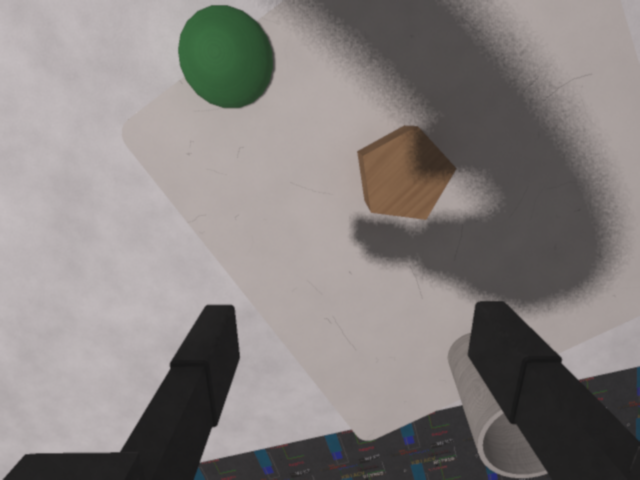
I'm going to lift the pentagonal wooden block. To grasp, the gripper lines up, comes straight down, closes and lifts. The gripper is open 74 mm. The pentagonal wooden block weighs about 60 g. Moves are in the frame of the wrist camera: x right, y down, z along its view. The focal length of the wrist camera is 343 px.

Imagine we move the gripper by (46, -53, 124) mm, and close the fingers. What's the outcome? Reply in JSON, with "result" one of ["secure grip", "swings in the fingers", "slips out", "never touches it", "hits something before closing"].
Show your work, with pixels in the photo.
Open fingertips: (349, 204) and (458, 203)
Their height above the table: 41 mm
Way in: clear.
Between the pads: nothing. They close 3 mm short of it.
Answer: {"result": "never touches it"}
